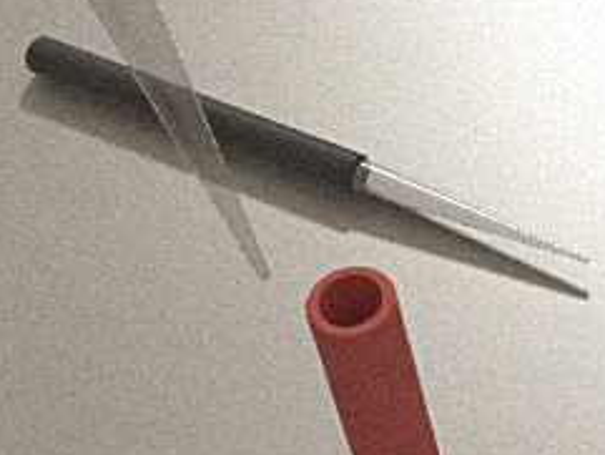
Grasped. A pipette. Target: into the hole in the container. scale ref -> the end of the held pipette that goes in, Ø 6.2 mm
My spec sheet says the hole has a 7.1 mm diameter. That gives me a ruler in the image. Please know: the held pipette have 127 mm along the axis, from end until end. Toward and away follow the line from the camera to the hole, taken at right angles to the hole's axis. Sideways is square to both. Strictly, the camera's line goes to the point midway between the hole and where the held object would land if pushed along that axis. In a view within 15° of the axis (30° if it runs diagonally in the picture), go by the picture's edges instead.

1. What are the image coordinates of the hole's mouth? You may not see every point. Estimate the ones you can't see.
(350, 300)
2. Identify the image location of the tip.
(264, 276)
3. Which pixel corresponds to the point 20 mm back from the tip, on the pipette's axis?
(200, 149)
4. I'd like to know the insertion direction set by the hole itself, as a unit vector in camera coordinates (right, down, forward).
[0.03, 0.67, 0.75]
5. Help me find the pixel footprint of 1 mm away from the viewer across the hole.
7.3
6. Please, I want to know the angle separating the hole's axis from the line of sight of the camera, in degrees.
37
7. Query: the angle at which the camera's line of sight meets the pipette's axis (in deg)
44
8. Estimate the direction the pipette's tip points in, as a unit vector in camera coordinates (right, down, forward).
[0.15, 0.69, 0.71]
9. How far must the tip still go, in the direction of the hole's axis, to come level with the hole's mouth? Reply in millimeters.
10.8 mm
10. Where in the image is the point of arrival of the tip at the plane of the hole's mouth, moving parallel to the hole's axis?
(285, 334)
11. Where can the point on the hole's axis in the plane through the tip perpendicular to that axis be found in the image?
(332, 241)
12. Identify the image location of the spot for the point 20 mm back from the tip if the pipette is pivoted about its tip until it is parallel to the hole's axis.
(222, 154)
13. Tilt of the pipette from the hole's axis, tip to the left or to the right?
right
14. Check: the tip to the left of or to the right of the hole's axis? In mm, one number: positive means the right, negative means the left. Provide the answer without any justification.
-7.7
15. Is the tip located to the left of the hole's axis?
yes
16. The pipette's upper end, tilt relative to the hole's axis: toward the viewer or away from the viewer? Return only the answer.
away
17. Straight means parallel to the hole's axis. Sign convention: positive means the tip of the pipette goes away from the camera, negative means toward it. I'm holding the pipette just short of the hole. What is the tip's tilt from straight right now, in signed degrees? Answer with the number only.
-5
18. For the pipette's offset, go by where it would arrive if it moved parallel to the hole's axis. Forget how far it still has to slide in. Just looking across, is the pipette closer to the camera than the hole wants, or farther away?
closer
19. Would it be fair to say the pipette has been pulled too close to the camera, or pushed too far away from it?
pulled
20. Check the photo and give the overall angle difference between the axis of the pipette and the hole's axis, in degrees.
7
